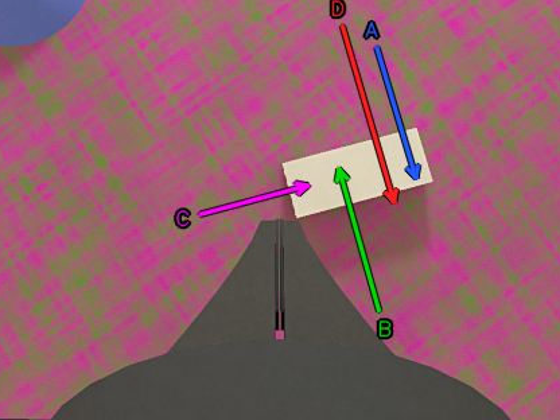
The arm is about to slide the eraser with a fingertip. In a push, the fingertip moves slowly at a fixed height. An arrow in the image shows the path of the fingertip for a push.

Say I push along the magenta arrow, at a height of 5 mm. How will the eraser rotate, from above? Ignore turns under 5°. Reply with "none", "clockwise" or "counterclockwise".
none
